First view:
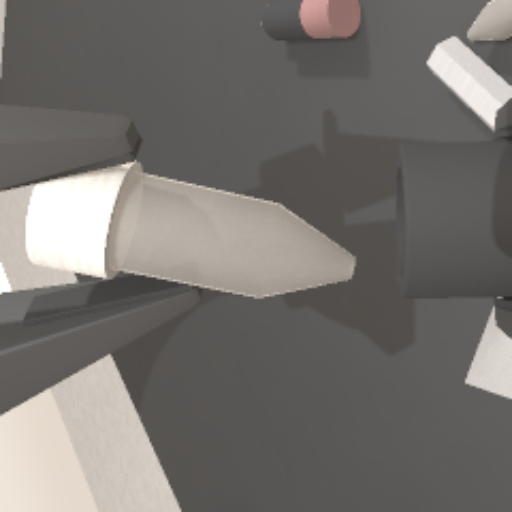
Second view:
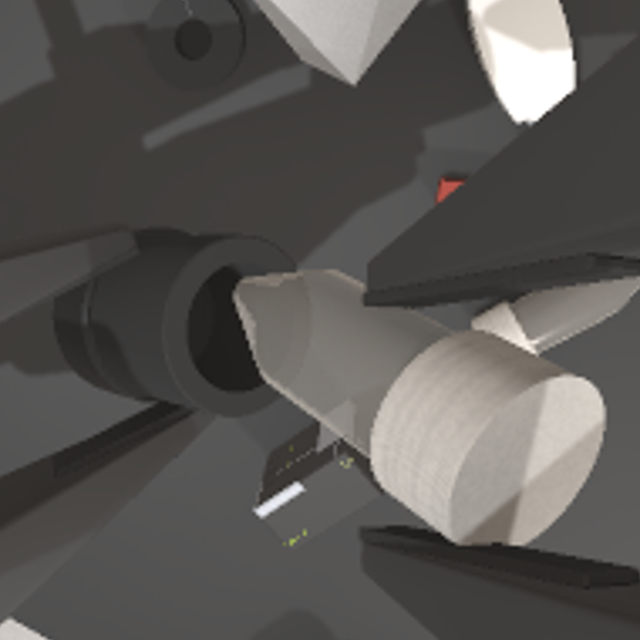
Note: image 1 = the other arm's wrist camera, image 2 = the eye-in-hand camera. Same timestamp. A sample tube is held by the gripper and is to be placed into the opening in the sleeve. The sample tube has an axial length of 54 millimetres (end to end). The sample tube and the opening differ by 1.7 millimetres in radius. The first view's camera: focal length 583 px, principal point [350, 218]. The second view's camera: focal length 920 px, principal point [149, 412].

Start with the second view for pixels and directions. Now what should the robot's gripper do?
Tilt the sample tube's tail end 17 deg toward the top of the picture, pivoting on its tip. Shift the sample tube 6 mm toward the bottom of the picture and 7 mm to the far side. Then guide it straight in.
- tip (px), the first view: [352, 268]
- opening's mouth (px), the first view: [400, 221]
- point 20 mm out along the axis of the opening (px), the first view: [296, 223]
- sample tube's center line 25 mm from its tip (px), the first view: [220, 240]
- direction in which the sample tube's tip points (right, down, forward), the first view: [0.97, 0.22, 0.15]
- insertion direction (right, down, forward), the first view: [1.00, -0.02, -0.02]
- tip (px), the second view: [246, 291]
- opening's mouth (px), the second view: [242, 327]
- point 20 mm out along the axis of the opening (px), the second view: [323, 339]
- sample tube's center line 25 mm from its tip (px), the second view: [351, 357]
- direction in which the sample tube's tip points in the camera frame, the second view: [-0.46, -0.44, 0.77]
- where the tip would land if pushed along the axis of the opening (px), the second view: [211, 288]
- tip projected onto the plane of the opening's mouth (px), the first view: [401, 266]

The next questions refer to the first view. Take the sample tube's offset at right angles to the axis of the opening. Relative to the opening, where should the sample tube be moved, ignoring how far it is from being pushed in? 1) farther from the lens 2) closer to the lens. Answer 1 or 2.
1
